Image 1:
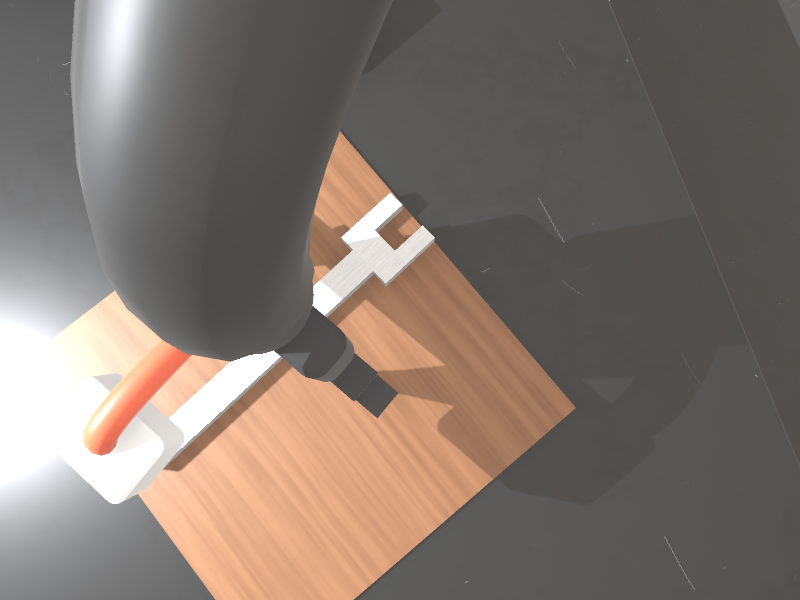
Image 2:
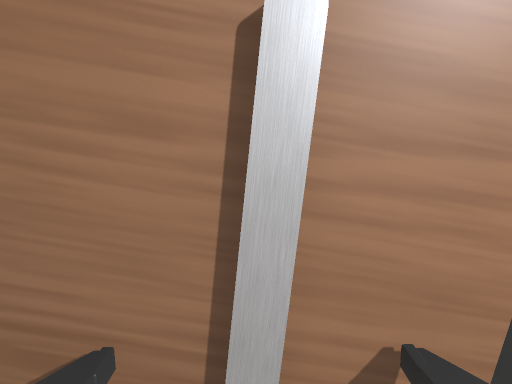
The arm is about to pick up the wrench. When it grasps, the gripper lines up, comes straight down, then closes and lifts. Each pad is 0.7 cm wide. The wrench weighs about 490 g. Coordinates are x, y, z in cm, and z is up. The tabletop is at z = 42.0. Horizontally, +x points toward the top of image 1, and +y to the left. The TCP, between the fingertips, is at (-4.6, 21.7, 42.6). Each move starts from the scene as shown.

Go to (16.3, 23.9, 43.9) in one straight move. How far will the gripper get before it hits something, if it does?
About 5.4 cm

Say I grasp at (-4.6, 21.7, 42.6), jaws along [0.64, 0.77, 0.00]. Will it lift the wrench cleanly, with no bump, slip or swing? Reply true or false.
true

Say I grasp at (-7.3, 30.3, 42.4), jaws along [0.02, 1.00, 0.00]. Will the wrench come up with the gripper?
No

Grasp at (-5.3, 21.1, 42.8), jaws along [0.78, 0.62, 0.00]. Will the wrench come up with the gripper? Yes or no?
Yes

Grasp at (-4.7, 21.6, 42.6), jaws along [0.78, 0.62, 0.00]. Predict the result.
It's held firmly, and lifts cleanly.

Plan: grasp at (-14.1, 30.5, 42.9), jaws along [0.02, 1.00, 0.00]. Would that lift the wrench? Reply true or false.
false

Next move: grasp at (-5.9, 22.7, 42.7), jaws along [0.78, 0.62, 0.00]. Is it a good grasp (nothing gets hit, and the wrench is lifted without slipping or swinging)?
Yes.

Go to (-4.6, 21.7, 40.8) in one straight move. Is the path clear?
No.
